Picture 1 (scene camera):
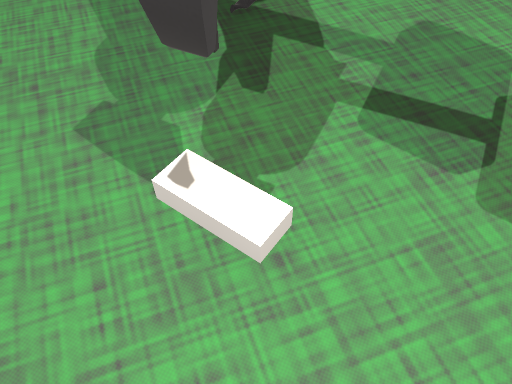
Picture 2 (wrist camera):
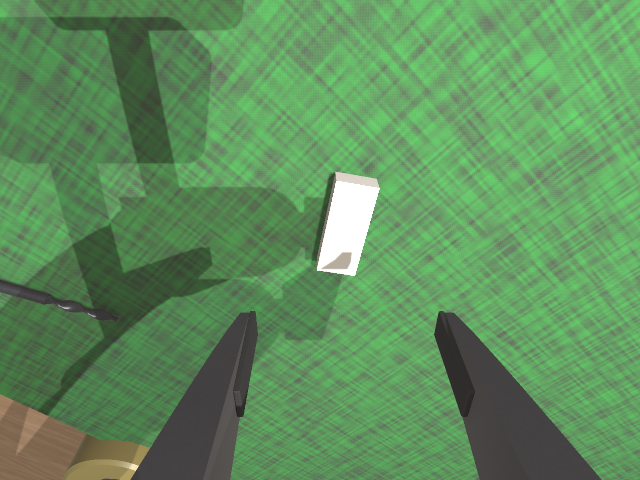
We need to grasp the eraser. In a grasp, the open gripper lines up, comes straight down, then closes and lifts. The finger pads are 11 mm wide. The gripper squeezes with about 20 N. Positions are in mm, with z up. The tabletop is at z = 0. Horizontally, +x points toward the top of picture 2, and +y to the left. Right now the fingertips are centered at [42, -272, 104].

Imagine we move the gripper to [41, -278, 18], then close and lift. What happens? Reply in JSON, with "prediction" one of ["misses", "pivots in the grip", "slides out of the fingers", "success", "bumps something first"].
{"prediction": "misses"}

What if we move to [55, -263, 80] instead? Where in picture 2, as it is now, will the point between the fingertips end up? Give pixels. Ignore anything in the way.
[321, 254]

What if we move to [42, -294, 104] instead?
[408, 322]
